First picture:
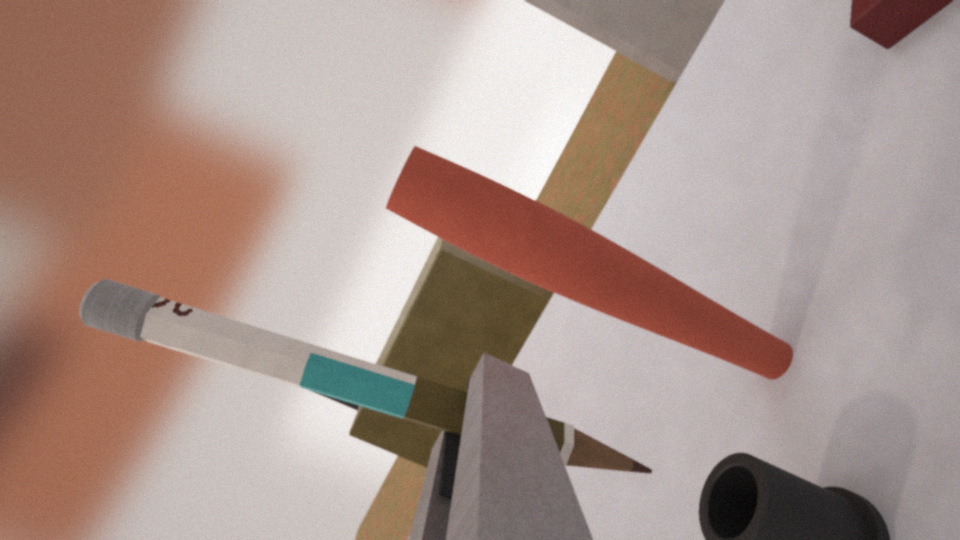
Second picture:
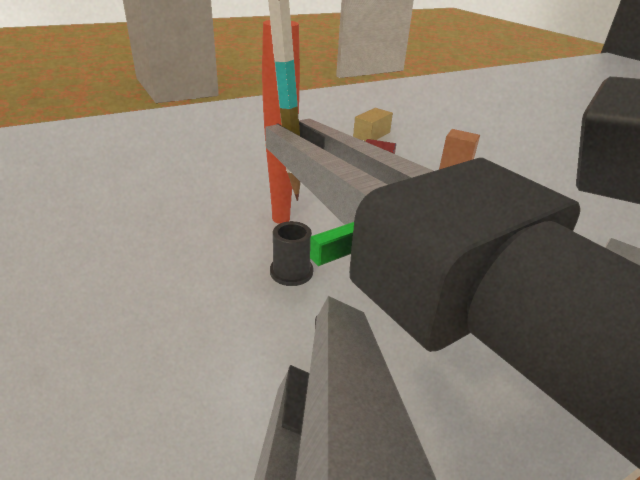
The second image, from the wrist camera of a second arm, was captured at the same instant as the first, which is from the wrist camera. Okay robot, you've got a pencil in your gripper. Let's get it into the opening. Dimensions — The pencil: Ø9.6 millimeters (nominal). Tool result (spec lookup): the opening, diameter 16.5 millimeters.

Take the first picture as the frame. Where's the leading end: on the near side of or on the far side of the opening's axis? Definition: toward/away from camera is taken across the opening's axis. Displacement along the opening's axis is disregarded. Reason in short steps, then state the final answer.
The first picture: leading end at (651, 471), opening at (730, 500)
The second picture: leading end at (297, 200), opening at (292, 231)
Let g be the gap along the axis, d the offset away from the first picture's camera, and s the offset downward in the first picture
s ≈ 1.2 mm
In the first picture it looks 16.1 mm out along the axis: 0.81 g + 0.59 d = 16.1
In the second picture it looks 2.6 mm across the axis (right is positive): -0.83 d - 0.55 s = 2.6
Solving: g = 22.7 mm, d = -3.9 mm
So: Near side

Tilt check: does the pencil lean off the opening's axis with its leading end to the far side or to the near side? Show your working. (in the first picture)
Leading end at (651, 471)
50 mm back along its center line: (431, 404)
If it were straight, that would be at (442, 379)
The difference has a component of 1.7 px to the far side
At about 0.75 px/mm, that's 1.7 / 0.75 = 2.3 mm
Its back end leans asin(2.3 / 50) = 3° that way, so its leading end points to the near side
So: Near side

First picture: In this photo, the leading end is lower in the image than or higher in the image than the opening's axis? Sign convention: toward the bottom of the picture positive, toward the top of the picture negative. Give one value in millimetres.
1.2

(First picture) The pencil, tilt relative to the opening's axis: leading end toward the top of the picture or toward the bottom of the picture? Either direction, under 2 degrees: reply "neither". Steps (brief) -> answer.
Leading end at (651, 471)
50 mm back along its center line: (431, 404)
If it were straight, that would be at (442, 379)
The difference has a component of 27.4 px toward the bottom of the picture
At about 4.96 px/mm, that's 27.4 / 4.96 = 5.5 mm
Its back end leans asin(5.5 / 50) = 6° that way, so its leading end points toward the top of the picture
So: Up
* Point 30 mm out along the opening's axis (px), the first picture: (616, 450)
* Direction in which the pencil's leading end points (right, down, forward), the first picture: [0.94, 0.32, 0.11]
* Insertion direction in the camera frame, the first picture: [0.90, 0.42, 0.13]
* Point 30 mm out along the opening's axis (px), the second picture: (292, 186)
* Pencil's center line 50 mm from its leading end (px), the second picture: (289, 114)
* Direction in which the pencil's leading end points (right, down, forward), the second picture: [0.05, 0.77, 0.63]
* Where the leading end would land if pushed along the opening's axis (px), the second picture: (296, 234)
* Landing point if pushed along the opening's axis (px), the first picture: (739, 510)
